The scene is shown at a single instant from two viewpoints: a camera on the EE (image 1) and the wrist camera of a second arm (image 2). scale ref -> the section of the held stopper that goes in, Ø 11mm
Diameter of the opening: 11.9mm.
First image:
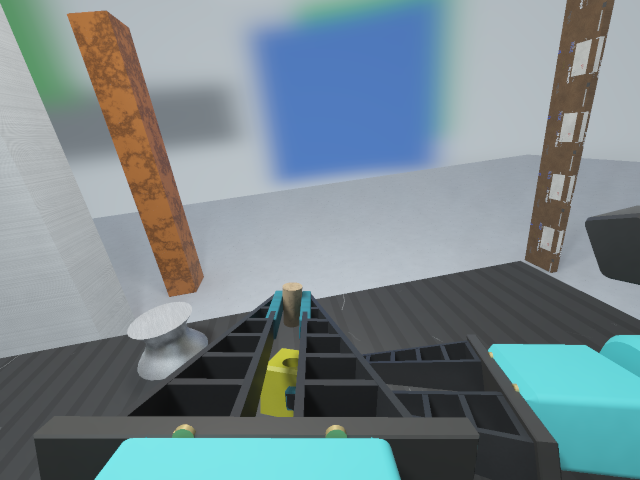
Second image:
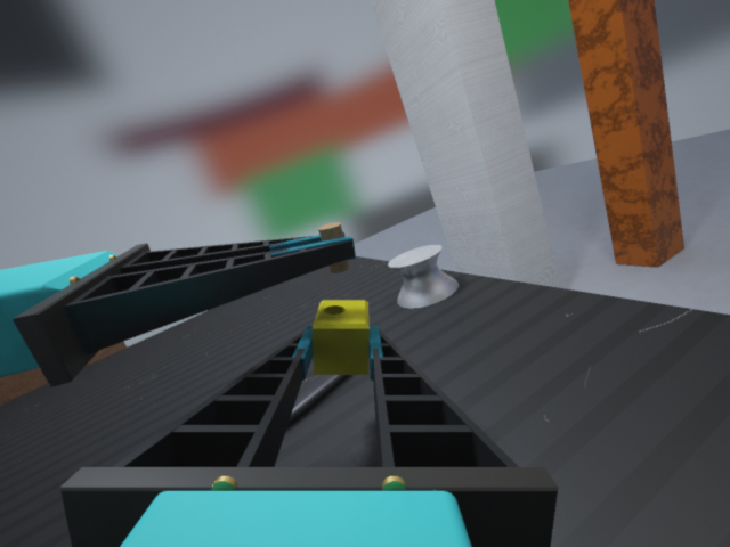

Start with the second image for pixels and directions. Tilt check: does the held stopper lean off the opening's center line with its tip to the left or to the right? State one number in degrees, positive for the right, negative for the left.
12
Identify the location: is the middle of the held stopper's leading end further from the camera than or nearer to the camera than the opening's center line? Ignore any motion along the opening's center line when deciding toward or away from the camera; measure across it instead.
Further
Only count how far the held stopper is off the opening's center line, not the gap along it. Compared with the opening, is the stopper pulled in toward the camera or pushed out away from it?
Pushed out
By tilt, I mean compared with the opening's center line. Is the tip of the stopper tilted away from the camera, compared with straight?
Yes
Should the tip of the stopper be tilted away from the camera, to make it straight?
No
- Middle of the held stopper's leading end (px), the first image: (292, 322)
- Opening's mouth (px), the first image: (292, 362)
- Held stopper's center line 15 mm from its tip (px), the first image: (292, 299)
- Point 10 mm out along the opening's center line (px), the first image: (292, 345)
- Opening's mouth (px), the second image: (334, 309)
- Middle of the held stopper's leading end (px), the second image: (340, 269)
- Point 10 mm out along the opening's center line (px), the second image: (334, 292)
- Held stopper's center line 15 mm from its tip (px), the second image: (333, 242)
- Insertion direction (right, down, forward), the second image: [0.00, 0.96, 0.29]
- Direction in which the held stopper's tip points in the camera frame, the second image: [0.21, 0.91, 0.35]
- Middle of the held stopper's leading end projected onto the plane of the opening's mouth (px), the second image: (341, 308)
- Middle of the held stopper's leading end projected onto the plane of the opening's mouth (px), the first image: (292, 359)
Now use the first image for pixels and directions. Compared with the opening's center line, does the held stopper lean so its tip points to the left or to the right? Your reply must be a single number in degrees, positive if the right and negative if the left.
0
